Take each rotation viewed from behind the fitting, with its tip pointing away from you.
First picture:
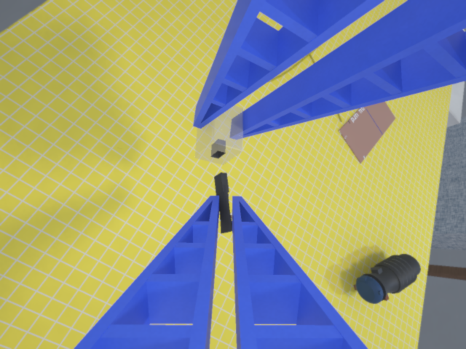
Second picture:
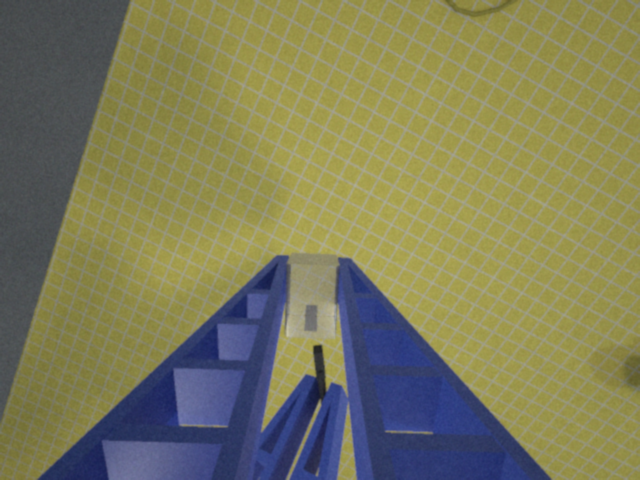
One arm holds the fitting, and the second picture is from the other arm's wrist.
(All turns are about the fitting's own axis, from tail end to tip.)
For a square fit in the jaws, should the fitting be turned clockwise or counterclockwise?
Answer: counterclockwise
